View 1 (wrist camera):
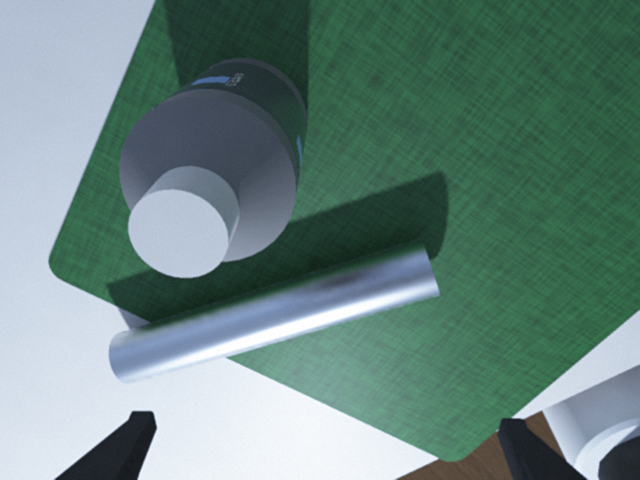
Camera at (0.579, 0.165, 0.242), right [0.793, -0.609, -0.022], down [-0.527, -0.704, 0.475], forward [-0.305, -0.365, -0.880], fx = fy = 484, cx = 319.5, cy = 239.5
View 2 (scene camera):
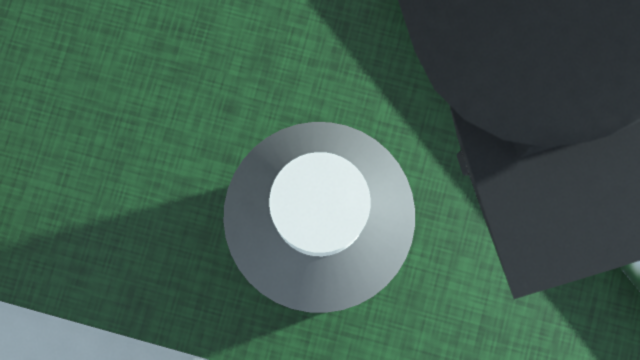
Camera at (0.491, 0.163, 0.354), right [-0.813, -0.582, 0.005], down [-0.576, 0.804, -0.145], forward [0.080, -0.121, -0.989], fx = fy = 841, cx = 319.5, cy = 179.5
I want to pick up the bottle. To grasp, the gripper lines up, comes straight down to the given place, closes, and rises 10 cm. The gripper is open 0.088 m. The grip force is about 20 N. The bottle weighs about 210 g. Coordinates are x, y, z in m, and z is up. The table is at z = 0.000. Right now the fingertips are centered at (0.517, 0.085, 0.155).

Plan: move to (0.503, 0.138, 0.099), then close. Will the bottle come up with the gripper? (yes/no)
yes

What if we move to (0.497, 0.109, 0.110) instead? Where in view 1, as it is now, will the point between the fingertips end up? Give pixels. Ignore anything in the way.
(236, 299)

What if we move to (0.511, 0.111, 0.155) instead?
(240, 373)

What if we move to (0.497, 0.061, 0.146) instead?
(322, 469)

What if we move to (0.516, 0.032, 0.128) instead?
(418, 447)

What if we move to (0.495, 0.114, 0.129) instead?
(210, 327)

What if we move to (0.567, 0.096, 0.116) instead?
(441, 222)

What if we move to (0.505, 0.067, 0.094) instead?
(329, 335)
